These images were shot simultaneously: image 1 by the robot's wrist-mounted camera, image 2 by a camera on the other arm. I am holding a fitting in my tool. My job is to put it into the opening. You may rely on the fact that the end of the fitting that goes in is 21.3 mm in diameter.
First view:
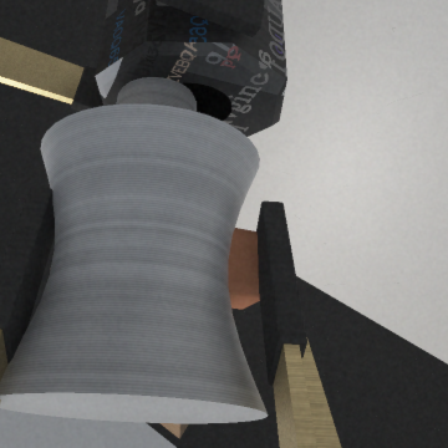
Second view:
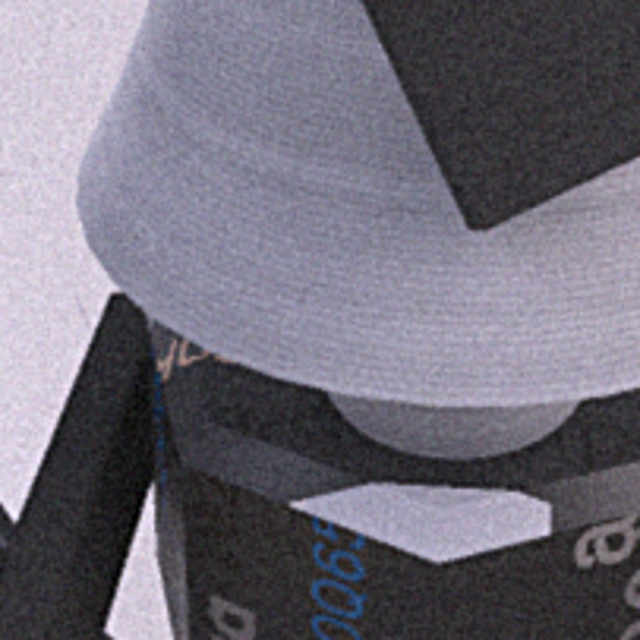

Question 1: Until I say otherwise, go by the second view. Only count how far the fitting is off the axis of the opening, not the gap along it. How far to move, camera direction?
10 mm away from the camera.
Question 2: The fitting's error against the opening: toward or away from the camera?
Toward
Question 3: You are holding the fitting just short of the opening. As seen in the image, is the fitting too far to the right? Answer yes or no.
No
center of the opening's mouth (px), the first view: [190, 106]
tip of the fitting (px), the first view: [157, 98]
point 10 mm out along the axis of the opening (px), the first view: [188, 138]
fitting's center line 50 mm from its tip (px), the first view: [139, 289]
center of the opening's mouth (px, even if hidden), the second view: [467, 295]
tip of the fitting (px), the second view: [455, 368]
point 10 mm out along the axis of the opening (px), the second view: [472, 195]
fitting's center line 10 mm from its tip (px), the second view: [461, 261]
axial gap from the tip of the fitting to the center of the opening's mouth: 0 mm
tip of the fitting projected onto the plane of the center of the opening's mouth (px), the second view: [455, 369]
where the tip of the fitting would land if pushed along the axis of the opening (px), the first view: [157, 98]
